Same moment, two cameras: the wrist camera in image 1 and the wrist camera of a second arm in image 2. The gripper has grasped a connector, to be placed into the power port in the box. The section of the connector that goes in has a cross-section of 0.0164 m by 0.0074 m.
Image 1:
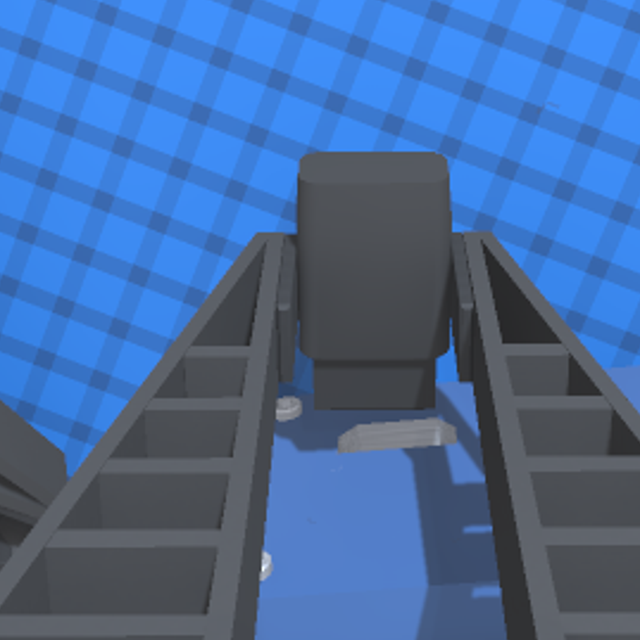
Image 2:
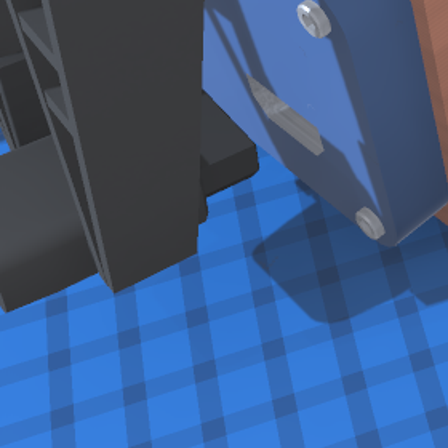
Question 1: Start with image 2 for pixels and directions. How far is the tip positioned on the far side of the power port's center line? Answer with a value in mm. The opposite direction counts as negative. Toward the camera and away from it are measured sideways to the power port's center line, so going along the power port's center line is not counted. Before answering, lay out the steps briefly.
Image 2: tip at [230, 133], power port at [286, 118]
Image 1: tip at [374, 394], power port at [397, 434]
Let g be the gap along the axis, d the offset away from image 2's camera, and s the offset downward in image 2
s ≈ -2.7 mm
In image 2 it looks 7.2 mm out along the axis: 0.95 g + 0.3 d = 7.2
In image 1 it looks -2.4 mm across the axis (right is positive): 0.73 d - 0.68 s = -2.4
Solving: g = 9.4 mm, d = -5.8 mm
So: -5.8
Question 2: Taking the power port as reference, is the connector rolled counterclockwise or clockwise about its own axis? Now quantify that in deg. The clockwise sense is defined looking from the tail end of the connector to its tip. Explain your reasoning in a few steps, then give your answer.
Across its tip, its midline runs from [226, 112] to [233, 153]
Matched to the power port, that would run from [227, 113] to [233, 153]
So it's rolled about 2° counterclockwise
So: 2° counterclockwise
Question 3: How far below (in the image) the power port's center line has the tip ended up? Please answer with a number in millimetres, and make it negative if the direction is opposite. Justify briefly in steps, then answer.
Tip at [230, 133], power port at [286, 118]
Gap along the axis ≈ 9.4 mm
Pushed straight in, it lands at [285, 95]
Its miss has a component of 19.3 px up in the image
Scale that way ≈ 7.06 px/mm
Offset = 19.3 / 7.06 = 2.7 mm
So: -2.7
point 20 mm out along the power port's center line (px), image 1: [381, 301]
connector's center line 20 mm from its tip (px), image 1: [373, 264]
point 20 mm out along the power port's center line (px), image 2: [167, 201]
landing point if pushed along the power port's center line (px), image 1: [382, 458]
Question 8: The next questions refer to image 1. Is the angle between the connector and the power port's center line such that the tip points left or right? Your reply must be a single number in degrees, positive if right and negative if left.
-6
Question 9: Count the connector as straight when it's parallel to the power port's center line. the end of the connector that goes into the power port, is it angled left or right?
left
